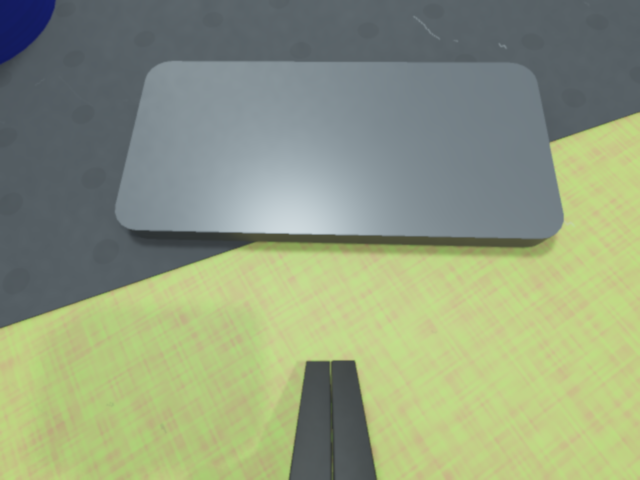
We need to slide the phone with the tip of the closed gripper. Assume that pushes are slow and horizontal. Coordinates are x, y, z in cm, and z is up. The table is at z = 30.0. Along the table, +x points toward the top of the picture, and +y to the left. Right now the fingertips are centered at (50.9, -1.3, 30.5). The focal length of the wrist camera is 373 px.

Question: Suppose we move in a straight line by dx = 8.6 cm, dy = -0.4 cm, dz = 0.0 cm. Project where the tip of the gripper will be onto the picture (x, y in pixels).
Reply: (339, 135)

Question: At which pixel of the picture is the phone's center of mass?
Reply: (336, 147)

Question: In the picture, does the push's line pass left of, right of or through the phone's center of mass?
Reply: Through it

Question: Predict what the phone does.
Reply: It slides along with almost no turn.
